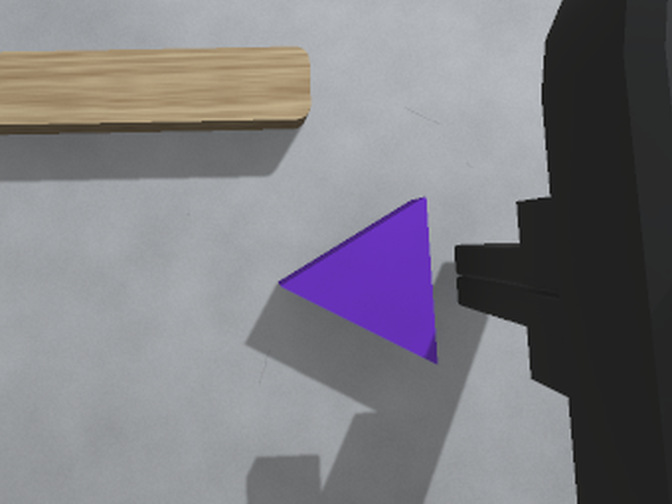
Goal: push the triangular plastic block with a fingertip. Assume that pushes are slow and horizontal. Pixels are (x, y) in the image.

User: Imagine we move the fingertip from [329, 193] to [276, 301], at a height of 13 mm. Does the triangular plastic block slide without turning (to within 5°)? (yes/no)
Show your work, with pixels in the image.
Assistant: In the image, it goes mostly down.
The center of mass is at [375, 279].
The push's line passes left of the center of mass.
Pushing down, left of the center of mass, turns it counterclockwise.
Answer: no
